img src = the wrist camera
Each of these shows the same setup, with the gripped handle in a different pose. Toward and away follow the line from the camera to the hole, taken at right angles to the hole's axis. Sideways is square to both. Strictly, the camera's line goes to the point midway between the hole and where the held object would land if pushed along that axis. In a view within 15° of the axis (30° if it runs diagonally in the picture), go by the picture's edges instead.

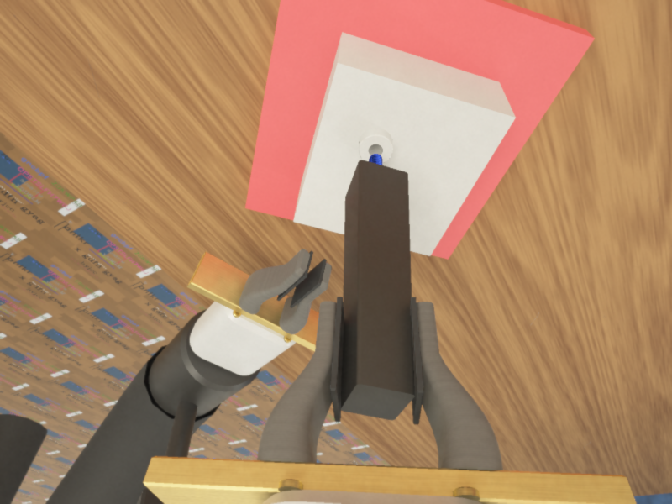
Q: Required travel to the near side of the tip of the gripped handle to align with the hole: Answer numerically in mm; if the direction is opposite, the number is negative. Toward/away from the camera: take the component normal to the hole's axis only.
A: 0.0
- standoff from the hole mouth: 7.0 mm

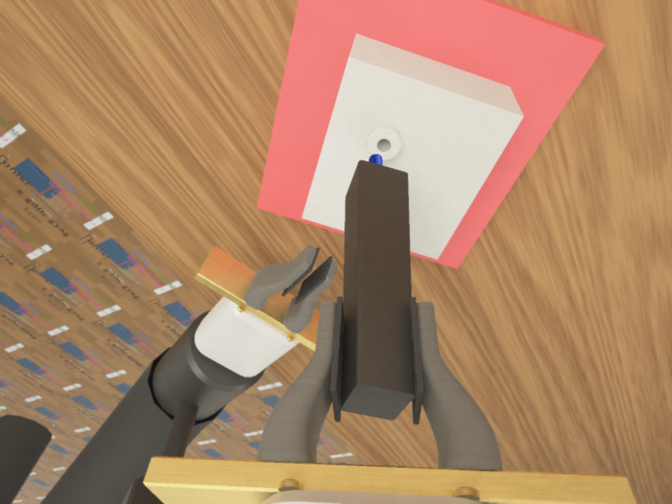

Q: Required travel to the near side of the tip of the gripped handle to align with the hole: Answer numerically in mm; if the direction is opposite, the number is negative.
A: +0.8
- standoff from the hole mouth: 11.9 mm

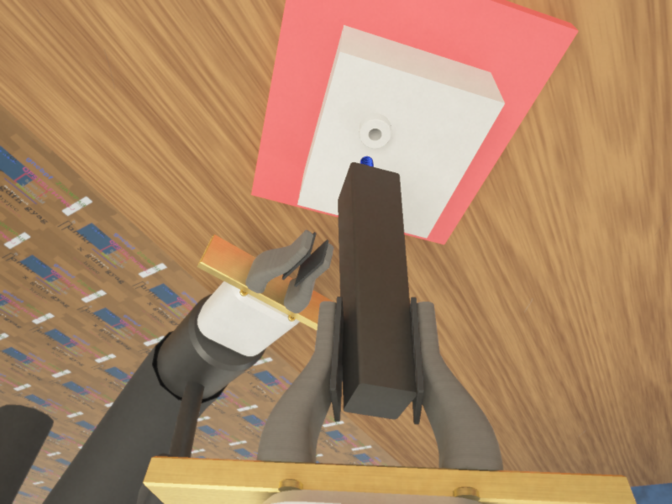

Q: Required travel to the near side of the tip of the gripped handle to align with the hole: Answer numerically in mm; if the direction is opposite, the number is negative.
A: -1.1
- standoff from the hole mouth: 25.3 mm

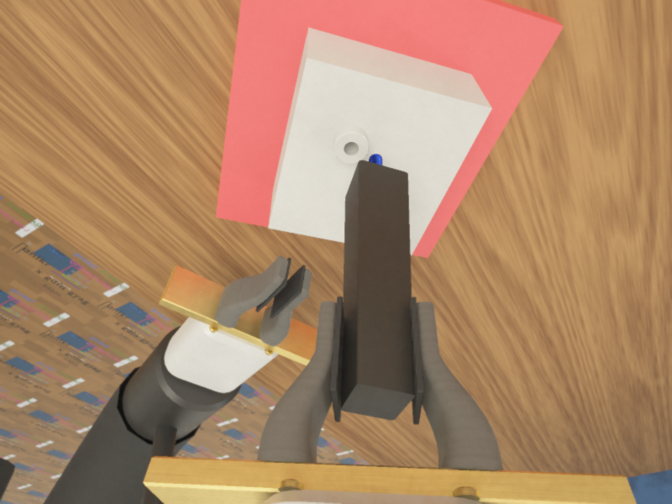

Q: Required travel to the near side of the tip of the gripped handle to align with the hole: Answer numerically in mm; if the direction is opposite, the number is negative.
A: +6.6
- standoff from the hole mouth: 0.4 mm

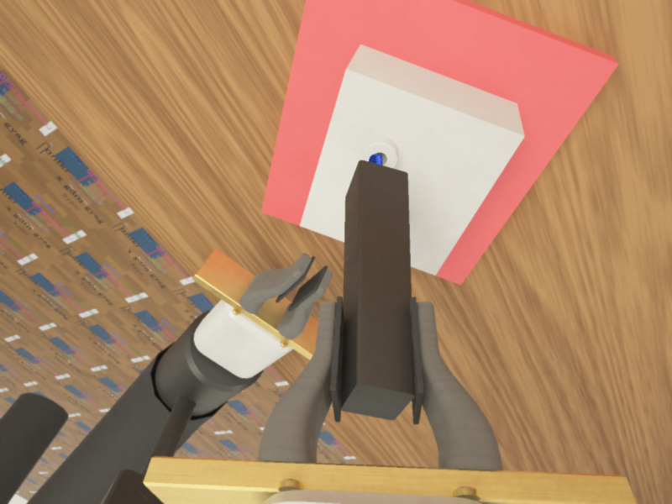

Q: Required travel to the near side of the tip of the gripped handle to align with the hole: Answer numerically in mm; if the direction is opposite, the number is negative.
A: -2.3
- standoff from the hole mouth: 5.5 mm

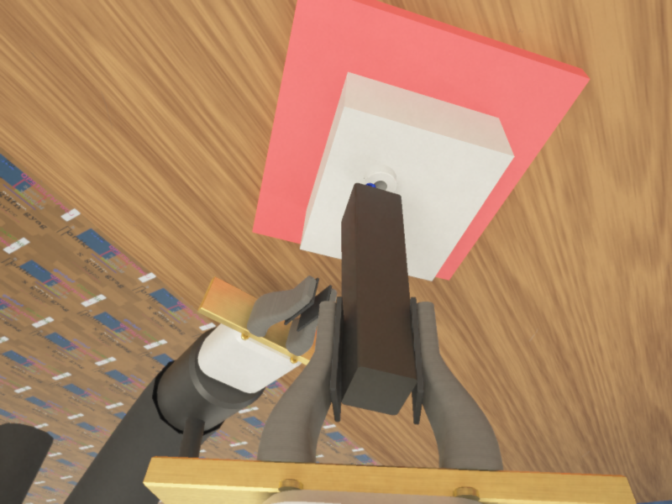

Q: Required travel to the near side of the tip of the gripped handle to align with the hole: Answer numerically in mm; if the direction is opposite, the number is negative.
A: -1.9
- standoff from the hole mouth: 4.2 mm

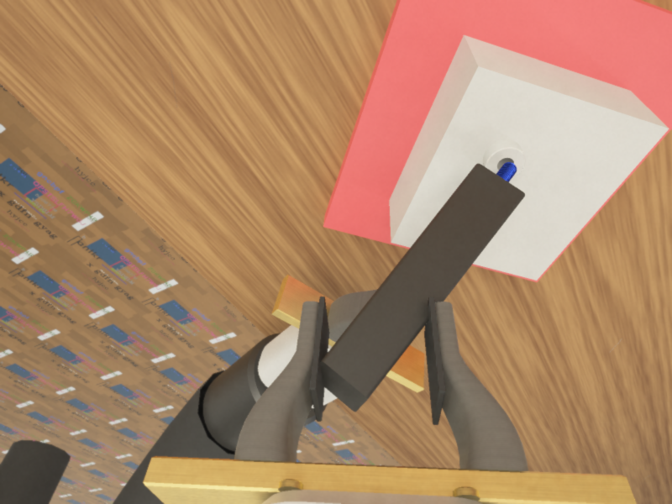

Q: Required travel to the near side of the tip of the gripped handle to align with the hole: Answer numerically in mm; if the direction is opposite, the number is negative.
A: +1.0
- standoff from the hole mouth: 1.9 mm

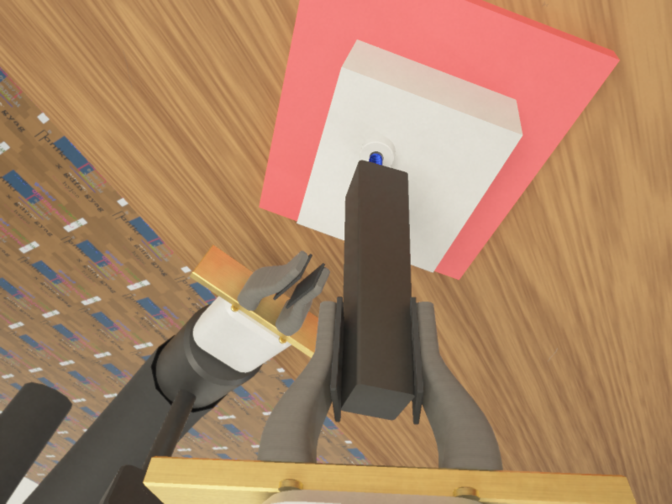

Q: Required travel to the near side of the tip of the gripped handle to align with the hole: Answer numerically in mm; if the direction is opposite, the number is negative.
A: -1.4
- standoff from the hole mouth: 3.6 mm
